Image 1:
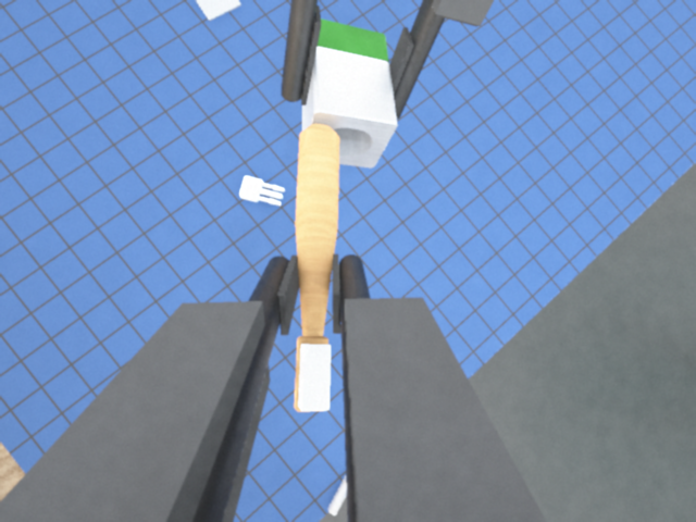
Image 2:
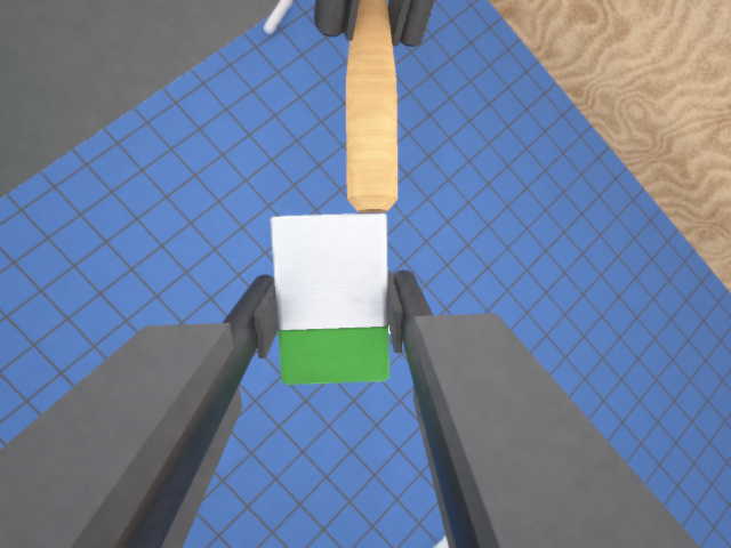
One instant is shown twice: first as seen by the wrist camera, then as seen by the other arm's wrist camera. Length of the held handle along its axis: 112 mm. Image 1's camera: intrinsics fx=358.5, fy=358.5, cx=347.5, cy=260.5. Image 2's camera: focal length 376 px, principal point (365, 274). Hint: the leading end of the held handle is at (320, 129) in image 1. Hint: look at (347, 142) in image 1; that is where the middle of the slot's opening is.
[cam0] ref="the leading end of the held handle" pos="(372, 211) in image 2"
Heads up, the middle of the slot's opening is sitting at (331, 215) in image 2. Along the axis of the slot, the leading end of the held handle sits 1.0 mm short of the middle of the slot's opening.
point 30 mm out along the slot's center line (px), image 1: (351, 200)
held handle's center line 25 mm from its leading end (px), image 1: (318, 184)
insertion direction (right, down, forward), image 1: [-0.05, -0.93, 0.37]
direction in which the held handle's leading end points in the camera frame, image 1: [0.01, -0.98, 0.22]
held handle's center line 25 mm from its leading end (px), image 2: (371, 135)
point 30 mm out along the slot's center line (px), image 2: (327, 125)
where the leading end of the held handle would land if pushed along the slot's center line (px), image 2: (372, 214)
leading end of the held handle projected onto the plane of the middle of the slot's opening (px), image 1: (319, 127)
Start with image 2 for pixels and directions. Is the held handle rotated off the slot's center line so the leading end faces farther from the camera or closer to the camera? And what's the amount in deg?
10° closer
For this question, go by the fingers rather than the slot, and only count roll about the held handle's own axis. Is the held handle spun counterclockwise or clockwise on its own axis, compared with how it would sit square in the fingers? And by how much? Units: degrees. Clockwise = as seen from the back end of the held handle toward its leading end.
13° clockwise
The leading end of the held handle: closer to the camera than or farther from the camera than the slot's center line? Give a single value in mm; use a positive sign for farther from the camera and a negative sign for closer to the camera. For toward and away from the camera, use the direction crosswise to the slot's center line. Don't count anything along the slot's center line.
-7.0
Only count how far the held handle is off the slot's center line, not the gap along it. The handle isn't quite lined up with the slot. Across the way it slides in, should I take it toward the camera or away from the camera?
away
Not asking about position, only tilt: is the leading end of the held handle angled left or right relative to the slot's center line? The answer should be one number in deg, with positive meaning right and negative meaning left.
-1
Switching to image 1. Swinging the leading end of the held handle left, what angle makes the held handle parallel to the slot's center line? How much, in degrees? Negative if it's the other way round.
4
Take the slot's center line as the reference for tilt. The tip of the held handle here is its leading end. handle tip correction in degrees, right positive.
-4
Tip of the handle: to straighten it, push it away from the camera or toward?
Away
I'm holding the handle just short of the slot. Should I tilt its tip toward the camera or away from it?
Away from the camera.
